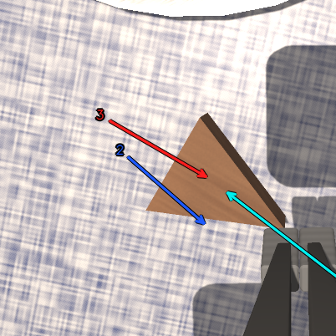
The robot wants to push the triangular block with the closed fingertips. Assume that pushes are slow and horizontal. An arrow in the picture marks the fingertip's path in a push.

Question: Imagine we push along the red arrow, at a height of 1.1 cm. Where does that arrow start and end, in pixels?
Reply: From [110, 121] to [205, 176]

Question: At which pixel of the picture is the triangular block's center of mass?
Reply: [213, 180]

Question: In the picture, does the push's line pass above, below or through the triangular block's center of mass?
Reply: Through it

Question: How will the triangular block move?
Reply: It slides along with almost no turn.
